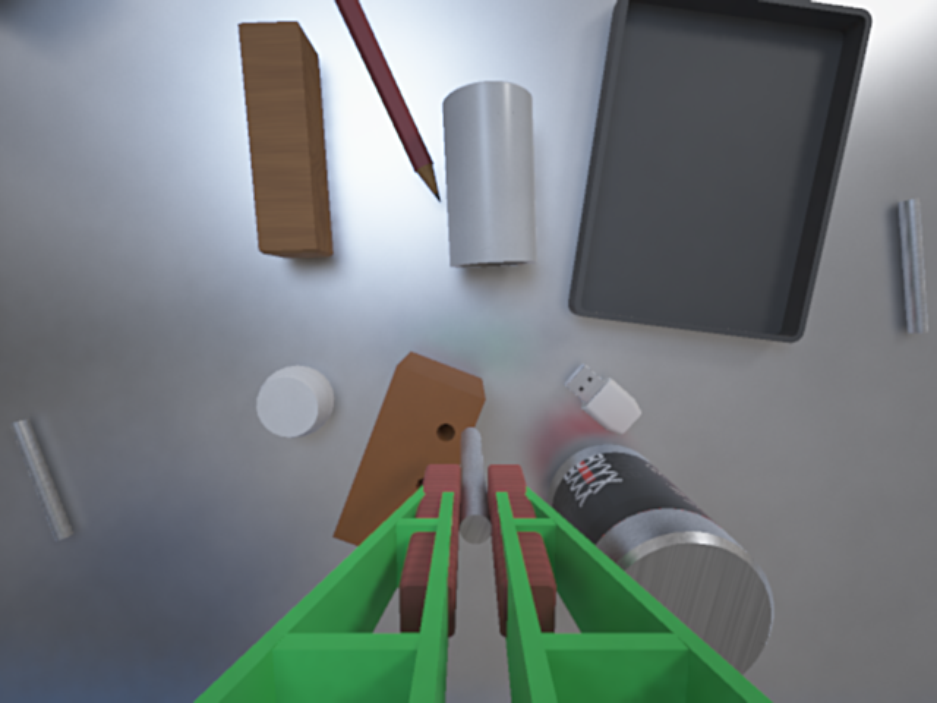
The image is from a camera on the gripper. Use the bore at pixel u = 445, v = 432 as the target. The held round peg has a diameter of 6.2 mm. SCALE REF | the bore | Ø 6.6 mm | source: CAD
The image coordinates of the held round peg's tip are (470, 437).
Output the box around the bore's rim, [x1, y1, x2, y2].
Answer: [436, 423, 455, 441]
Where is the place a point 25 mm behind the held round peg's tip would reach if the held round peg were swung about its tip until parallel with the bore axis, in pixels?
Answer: (471, 467)
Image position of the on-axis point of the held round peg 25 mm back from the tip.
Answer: (472, 468)
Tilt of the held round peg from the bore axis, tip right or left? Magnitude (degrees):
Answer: 0.7° left
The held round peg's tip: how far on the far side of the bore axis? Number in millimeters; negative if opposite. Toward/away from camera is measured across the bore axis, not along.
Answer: -4.0
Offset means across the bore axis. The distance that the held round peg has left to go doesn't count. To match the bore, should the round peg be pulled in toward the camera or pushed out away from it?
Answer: Pushed out
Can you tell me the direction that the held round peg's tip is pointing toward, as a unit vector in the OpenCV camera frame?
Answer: [-0.01, -0.14, 0.99]
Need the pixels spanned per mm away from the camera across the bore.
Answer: 2.8
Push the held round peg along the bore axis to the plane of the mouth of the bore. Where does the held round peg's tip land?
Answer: (470, 423)
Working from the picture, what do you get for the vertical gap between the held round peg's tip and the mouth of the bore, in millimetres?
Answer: 15.3
